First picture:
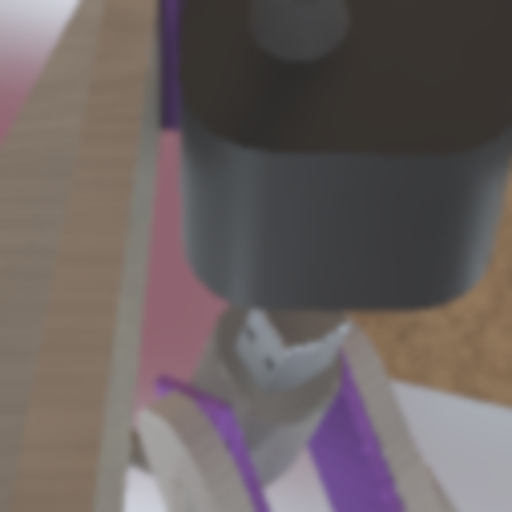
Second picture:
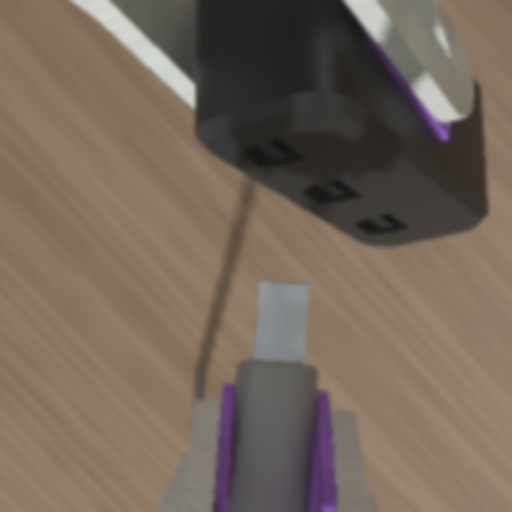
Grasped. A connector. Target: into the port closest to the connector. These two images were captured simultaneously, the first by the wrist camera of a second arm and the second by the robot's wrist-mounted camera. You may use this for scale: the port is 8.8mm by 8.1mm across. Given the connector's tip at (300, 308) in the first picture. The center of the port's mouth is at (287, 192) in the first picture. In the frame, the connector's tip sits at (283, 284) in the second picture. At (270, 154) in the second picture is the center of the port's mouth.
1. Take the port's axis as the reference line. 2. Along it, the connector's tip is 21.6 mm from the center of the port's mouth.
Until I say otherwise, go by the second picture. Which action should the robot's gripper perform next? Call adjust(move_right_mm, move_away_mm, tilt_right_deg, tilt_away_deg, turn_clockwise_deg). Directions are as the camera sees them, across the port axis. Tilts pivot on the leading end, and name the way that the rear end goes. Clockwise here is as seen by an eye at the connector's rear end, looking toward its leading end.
adjust(-1.7, 1.1, 5, -10, -36)
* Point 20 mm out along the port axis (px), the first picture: (280, 300)
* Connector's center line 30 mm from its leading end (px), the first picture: (248, 411)
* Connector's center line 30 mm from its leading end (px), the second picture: (268, 486)
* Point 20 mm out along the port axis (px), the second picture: (271, 277)
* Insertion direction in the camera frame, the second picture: [-0.02, -0.97, 0.26]
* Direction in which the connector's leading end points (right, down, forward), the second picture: [0.07, -0.99, 0.10]
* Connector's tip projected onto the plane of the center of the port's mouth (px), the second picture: (281, 151)
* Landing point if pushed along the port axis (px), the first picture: (309, 192)

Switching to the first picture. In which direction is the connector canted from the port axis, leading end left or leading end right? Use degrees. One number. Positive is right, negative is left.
9

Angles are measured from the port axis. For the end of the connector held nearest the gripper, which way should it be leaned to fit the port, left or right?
right

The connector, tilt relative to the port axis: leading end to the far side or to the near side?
Near side

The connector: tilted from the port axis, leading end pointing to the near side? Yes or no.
Yes
